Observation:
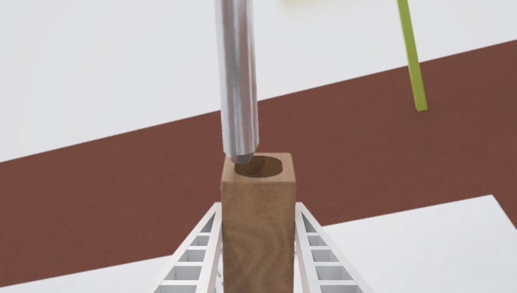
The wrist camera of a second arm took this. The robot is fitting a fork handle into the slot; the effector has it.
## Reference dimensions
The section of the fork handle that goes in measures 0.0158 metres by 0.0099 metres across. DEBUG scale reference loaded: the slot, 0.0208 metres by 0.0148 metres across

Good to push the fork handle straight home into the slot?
Not yet. Swing the fork handle's back end 2° right, pivoting on its leading end. Roll it 9° counterclockwise, as seen from its back end. Move the fork handle 5.0 mm right and 2.2 mm to the near side. Then push it straight in.

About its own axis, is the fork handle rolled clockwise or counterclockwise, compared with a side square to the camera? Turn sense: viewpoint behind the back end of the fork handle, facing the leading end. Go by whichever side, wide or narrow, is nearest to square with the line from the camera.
clockwise
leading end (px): (242, 158)
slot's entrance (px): (258, 166)
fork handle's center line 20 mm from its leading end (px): (238, 95)
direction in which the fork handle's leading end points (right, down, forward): [0.04, 0.94, 0.33]
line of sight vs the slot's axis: 71°
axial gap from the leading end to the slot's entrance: 1.7 mm
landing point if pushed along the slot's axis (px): (242, 163)
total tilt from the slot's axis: 3°
